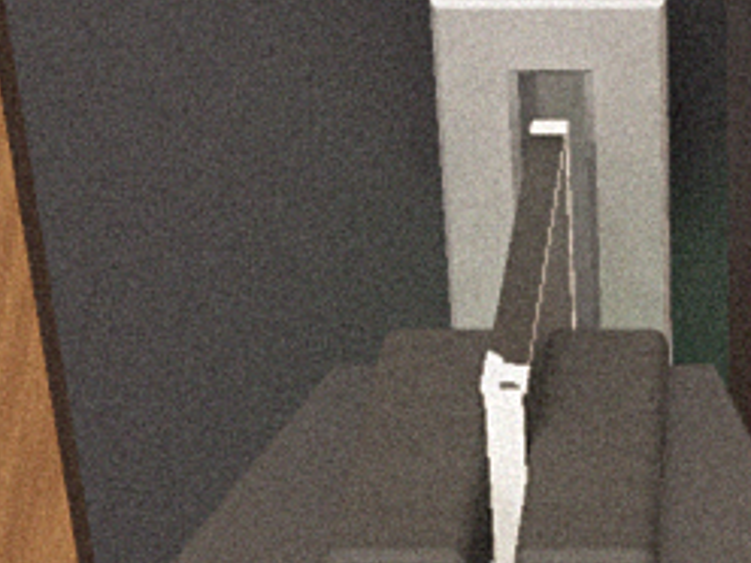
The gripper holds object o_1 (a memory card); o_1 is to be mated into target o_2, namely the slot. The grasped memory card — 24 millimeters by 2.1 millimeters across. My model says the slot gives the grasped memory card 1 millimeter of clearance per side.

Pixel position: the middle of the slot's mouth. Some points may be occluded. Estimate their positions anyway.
(558, 267)
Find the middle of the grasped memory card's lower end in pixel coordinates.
(557, 291)
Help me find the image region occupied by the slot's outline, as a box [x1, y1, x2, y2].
[516, 78, 596, 441]
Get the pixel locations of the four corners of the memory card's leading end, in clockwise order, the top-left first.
(533, 119), (567, 119), (580, 451), (548, 451)
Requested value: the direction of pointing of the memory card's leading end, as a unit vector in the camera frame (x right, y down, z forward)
[0.00, -0.47, 0.89]
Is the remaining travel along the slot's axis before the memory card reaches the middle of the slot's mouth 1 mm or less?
yes
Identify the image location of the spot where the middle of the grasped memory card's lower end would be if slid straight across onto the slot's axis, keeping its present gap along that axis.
(557, 268)
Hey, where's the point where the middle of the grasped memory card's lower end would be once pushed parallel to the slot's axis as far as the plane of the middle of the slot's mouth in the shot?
(557, 290)
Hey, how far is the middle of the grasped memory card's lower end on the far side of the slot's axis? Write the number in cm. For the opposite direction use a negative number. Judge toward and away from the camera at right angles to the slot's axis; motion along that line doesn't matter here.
0.2
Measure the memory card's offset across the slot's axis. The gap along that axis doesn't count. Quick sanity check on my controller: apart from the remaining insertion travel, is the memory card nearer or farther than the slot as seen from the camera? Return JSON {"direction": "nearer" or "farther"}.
{"direction": "farther"}
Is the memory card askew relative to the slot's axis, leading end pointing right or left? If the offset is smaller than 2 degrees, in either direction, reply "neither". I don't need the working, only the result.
neither
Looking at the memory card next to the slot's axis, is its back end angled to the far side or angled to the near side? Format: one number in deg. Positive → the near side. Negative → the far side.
0
